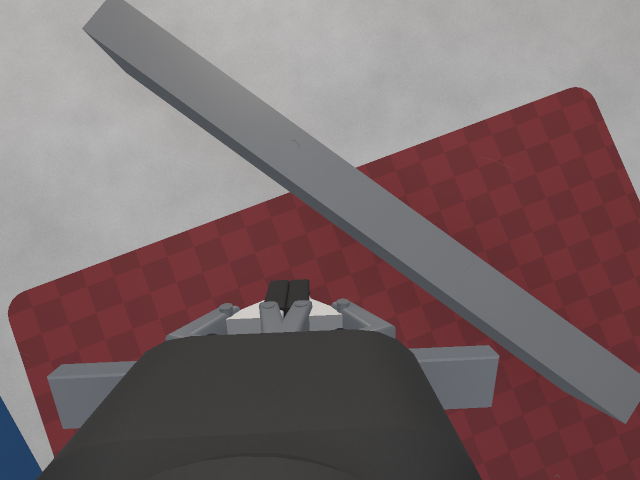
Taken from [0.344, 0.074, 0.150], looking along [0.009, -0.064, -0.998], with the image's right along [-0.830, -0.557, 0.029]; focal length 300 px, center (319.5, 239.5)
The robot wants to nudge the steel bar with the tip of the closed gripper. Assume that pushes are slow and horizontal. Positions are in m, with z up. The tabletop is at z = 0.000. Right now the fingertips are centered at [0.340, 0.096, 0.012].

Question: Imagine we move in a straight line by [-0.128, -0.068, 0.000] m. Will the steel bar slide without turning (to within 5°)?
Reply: No

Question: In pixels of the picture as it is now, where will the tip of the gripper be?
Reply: [600, 334]

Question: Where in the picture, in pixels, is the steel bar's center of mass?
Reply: [358, 209]

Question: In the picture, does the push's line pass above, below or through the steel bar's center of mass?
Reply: Below it
